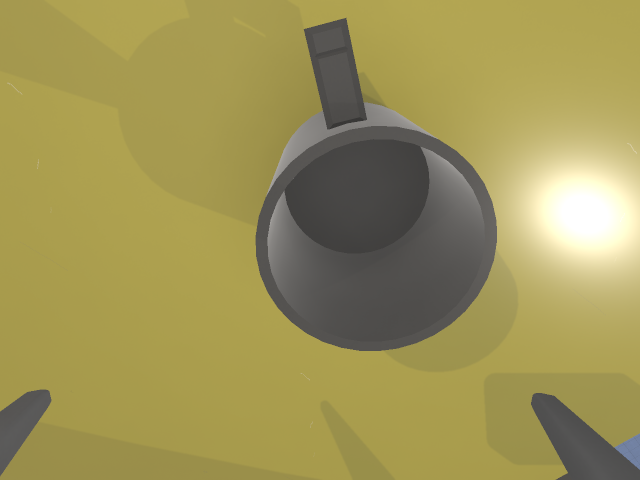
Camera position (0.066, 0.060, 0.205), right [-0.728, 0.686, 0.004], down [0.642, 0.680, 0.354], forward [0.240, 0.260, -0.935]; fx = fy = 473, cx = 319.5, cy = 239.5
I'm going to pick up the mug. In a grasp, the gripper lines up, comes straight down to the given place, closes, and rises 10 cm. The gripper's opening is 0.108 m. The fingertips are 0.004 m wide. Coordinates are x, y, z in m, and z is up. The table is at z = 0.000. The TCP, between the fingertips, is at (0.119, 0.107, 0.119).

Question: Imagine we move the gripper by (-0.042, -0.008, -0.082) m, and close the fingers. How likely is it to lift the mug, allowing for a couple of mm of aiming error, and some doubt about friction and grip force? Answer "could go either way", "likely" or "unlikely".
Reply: likely
